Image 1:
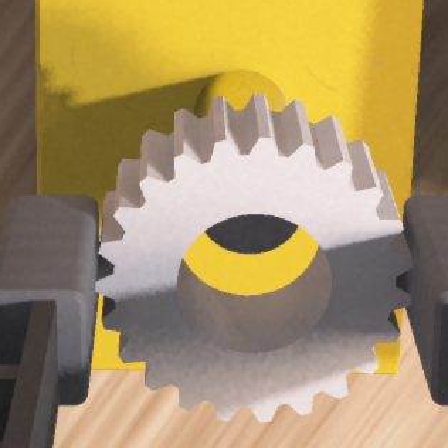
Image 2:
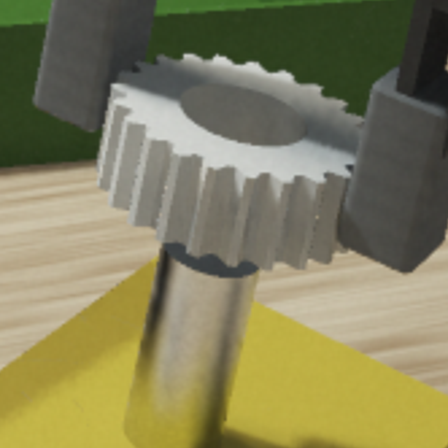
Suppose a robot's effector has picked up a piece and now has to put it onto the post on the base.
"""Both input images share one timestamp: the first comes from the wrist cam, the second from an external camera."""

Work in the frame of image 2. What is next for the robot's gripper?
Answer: It's lined up and straight, so slide it straight on.
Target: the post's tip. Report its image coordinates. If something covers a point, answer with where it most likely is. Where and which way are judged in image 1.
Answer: (250, 205)
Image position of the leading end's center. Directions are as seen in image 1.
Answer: (248, 230)
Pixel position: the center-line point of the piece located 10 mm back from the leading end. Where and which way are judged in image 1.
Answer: (254, 281)
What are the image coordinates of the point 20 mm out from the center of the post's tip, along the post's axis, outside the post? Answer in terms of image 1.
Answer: (260, 304)
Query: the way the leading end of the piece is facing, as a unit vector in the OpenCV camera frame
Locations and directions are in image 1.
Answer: [-0.01, -0.27, 0.96]
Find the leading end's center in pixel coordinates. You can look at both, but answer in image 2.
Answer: (225, 198)
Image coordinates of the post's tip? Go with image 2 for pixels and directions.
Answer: (211, 250)
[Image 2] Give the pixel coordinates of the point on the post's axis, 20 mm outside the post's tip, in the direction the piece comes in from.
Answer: (246, 91)
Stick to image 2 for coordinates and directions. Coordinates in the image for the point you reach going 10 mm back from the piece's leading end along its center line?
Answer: (242, 118)
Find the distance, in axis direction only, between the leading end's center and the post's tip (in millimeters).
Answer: 7.1 mm
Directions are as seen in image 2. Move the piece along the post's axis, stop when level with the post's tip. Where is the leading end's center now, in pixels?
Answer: (212, 254)
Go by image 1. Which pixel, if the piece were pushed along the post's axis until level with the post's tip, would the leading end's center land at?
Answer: (245, 199)
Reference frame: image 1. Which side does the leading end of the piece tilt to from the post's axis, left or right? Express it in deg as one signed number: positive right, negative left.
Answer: 0
